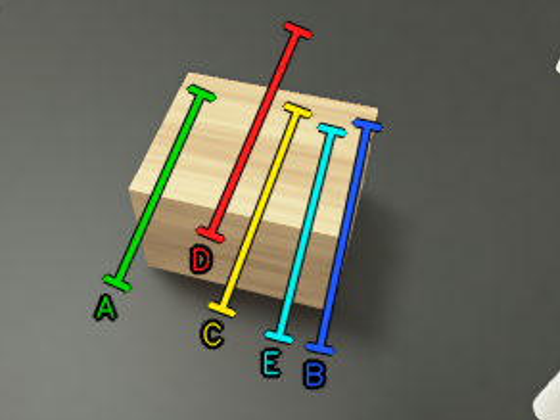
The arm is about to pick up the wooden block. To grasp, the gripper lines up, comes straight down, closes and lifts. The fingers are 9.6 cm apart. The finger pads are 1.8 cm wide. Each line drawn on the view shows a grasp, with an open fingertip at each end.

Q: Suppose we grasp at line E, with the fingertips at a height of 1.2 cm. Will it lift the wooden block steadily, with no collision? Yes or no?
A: Yes
